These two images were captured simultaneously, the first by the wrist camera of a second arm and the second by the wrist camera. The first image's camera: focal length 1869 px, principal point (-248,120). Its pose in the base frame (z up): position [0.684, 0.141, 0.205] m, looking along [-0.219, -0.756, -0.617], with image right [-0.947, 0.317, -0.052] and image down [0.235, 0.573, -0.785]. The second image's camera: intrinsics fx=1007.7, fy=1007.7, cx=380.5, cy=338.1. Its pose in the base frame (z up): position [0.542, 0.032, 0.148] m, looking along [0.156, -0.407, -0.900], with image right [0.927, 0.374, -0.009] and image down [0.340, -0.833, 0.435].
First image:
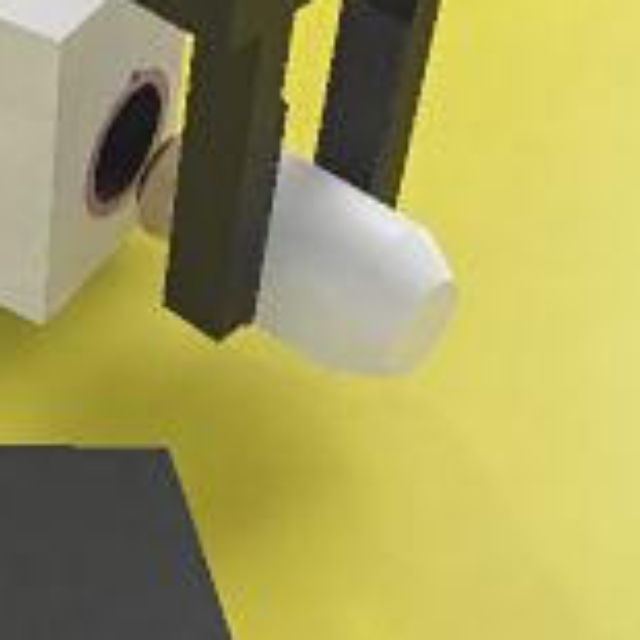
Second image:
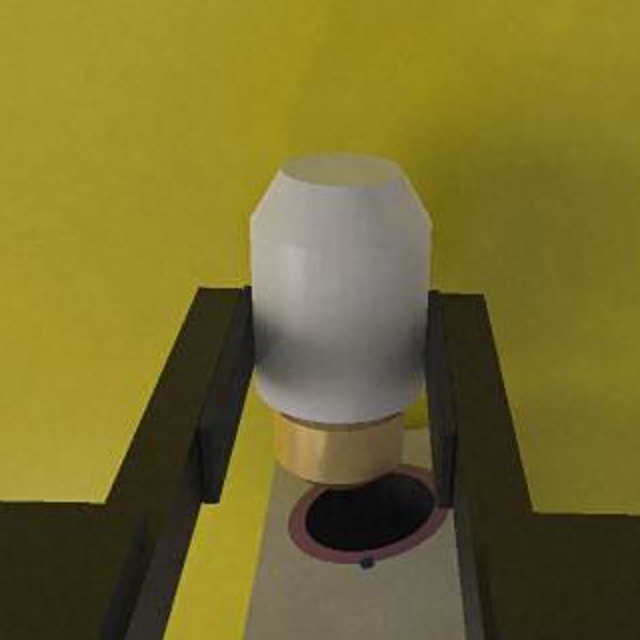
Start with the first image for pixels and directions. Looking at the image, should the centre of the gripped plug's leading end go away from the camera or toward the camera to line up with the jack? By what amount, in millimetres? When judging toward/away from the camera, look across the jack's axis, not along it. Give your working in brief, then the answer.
The first image: tip at (166,171), jack at (127,143)
The second image: tip at (339,464), jack at (369,509)
Let g be the gap along the axis, d the offset away from the first image's camera, and s the offset downward in the first image
s ≈ 1.6 mm
In the first image it looks 6.9 mm out along the axis: 0.93 g + 0.36 d = 6.9
In the second image it looks -2.8 mm across the axis (right is positive): -0.63 d + 0.77 s = -2.8
Solving: g = 4.9 mm, d = 6.4 mm
=> Toward, 6.4 mm

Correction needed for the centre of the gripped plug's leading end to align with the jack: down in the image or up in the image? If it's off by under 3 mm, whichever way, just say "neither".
neither

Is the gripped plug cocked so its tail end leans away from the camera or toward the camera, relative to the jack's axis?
Toward

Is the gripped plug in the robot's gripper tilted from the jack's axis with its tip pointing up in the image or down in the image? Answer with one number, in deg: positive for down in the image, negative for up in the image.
-8

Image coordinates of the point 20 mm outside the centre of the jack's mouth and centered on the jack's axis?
(250,195)

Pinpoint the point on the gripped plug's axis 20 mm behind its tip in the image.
(273,238)

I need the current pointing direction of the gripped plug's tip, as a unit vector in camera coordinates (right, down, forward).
[-0.63, -0.46, 0.63]

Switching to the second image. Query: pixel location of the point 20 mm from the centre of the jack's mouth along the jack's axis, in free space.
(342,390)

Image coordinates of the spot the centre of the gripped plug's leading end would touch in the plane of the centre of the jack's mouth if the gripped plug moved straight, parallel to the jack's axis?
(345,492)

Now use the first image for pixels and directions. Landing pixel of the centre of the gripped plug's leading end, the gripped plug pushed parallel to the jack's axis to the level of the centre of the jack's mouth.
(137,159)
